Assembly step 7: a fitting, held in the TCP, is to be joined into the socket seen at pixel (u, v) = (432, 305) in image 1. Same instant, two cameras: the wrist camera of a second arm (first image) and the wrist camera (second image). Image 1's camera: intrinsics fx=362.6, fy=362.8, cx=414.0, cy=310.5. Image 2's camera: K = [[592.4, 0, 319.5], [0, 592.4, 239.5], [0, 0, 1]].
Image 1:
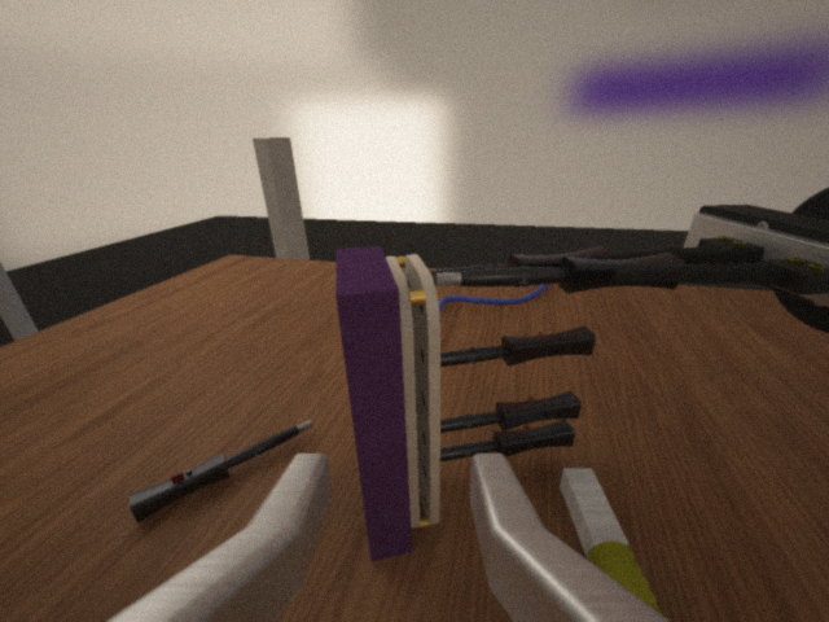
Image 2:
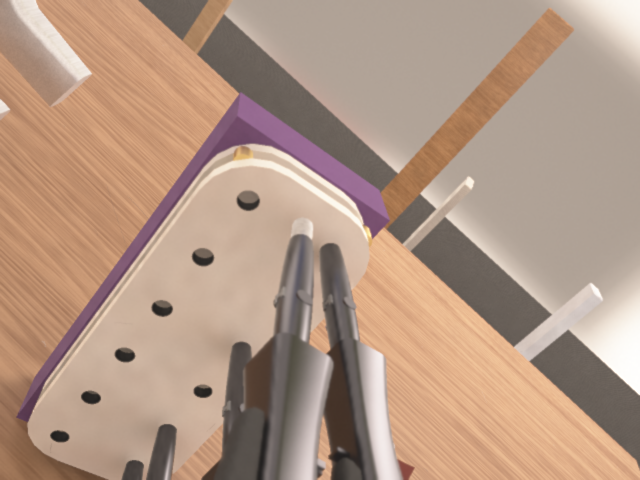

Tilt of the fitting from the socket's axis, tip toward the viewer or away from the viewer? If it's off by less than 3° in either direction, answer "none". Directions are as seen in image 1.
away

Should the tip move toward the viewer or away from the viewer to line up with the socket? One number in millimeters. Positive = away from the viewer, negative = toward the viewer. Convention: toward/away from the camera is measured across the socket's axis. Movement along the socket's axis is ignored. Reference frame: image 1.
-10.9

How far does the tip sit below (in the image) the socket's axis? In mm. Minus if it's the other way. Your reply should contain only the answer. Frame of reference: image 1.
-9.4

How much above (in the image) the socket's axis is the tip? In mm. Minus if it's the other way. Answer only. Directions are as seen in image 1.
9.4

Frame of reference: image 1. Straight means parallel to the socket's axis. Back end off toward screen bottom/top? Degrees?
Toward screen bottom, 3°
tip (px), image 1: (436, 279)
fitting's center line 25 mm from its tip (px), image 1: (498, 277)
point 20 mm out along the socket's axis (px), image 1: (484, 299)
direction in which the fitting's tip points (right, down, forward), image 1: [-1.00, 0.04, -0.07]
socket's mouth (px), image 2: (248, 200)
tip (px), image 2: (302, 226)
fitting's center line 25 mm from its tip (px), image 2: (297, 280)
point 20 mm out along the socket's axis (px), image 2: (245, 242)
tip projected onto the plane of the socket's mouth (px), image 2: (301, 216)
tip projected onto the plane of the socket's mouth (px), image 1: (424, 281)
